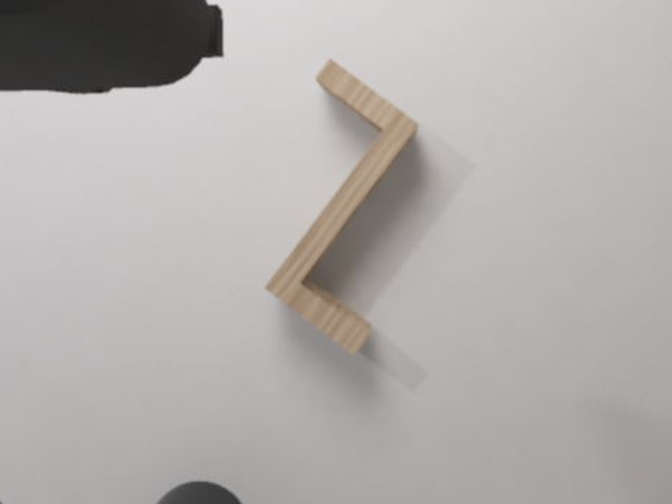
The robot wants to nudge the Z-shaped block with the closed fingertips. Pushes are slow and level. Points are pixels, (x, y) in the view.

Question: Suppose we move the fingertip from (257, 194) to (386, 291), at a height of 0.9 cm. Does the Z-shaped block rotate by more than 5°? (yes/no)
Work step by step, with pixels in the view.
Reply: In the view, it goes mostly right.
The center of mass is at (344, 206).
The push's line passes below the center of mass.
Pushing right, below the center of mass, turns it counterclockwise.
Answer: yes
